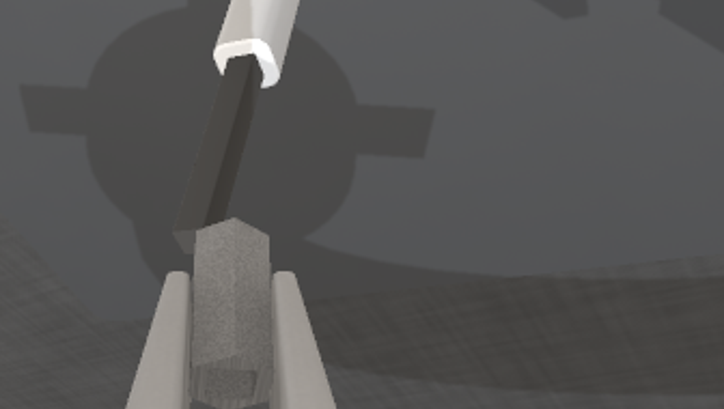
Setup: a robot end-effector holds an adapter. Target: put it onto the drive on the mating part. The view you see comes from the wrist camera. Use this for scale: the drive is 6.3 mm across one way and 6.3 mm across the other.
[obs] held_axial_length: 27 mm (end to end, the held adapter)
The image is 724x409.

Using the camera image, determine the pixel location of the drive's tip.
[194, 241]

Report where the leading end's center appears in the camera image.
[230, 246]

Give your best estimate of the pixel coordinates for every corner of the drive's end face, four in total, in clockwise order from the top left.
[171, 231], [203, 228], [216, 251], [185, 254]

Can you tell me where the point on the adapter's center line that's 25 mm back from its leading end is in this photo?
[230, 373]

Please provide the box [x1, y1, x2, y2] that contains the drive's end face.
[171, 228, 216, 254]

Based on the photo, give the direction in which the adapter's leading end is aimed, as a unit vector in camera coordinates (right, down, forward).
[0.00, -0.74, 0.67]

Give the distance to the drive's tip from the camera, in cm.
15.8 cm

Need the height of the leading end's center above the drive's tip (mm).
12.3 mm

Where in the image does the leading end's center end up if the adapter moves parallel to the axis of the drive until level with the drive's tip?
[246, 189]

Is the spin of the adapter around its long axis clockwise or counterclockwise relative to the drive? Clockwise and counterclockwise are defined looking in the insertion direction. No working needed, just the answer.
Clockwise

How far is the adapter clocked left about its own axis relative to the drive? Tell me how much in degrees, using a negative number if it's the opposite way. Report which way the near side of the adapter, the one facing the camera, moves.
-25

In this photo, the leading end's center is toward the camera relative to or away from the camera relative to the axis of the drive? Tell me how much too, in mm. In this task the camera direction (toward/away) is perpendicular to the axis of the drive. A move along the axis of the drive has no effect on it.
Toward, 17.2 mm

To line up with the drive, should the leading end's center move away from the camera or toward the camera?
Away

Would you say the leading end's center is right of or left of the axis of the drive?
Right

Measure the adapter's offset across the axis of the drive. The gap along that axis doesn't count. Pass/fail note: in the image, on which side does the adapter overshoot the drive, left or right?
Right

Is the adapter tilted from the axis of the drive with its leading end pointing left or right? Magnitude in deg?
Left, 10 degrees

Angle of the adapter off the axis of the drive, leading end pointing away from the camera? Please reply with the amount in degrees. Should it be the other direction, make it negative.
+9

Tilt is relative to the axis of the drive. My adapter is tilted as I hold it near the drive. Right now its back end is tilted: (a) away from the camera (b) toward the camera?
b
